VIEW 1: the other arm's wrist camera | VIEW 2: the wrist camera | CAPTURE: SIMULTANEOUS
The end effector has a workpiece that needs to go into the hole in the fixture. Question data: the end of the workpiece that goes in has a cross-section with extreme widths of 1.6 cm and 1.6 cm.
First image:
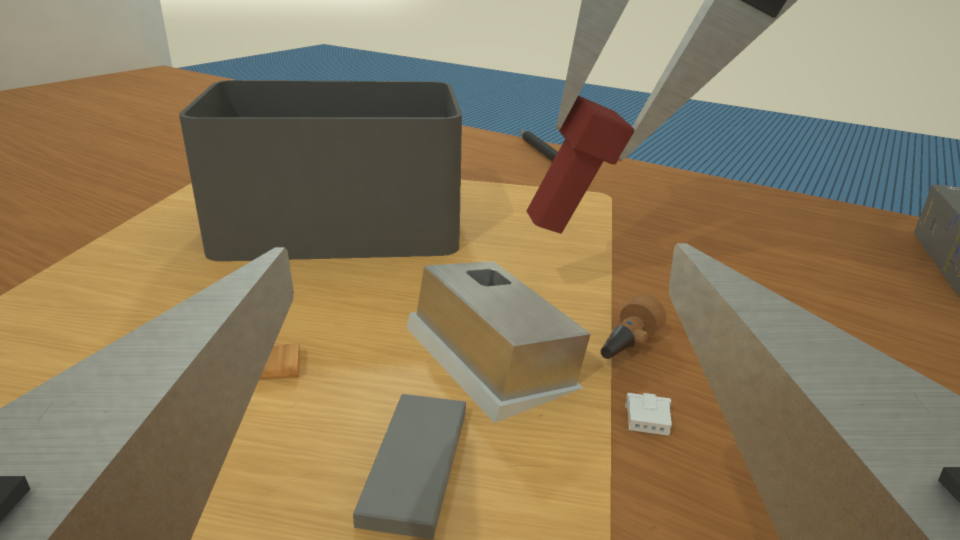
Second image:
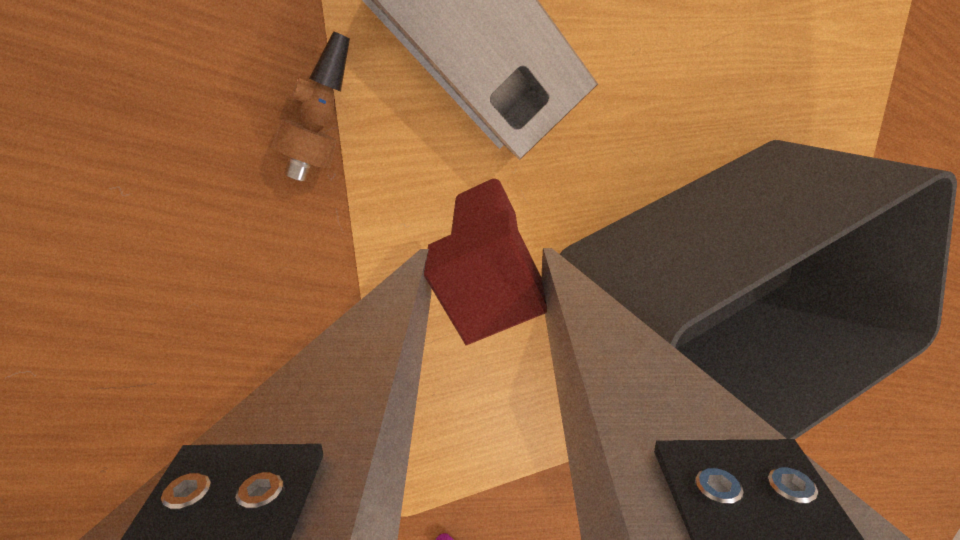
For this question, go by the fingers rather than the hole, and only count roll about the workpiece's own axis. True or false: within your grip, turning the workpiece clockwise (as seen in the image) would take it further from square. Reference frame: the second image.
False

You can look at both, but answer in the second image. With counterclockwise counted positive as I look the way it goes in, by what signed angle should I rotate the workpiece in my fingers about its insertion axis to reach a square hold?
-25.2°

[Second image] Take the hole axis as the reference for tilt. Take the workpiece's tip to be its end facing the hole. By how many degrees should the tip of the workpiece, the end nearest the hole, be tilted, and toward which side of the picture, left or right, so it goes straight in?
15.3° to the left

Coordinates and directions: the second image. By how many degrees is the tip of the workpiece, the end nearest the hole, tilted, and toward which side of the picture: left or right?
15.3° to the right

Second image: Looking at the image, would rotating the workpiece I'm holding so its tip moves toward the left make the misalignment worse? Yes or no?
No

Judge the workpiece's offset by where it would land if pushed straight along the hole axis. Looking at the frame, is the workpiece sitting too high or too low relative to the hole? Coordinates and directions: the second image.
Too low

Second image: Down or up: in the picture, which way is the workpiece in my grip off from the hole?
down

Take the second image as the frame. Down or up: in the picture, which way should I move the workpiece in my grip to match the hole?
up

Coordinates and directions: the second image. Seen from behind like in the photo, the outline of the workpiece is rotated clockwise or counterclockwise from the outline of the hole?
clockwise

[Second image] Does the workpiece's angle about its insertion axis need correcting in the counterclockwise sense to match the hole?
Yes.

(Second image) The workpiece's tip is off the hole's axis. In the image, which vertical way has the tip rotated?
Down

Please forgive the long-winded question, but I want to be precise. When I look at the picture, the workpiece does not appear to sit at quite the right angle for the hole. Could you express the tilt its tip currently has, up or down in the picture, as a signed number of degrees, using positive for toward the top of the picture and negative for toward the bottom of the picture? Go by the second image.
-3.0°

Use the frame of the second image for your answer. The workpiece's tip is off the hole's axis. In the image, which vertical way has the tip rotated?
Down

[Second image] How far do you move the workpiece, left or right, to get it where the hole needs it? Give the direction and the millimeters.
18 mm right

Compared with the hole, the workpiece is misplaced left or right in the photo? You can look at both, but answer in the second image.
Left

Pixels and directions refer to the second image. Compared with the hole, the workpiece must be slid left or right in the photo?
Right
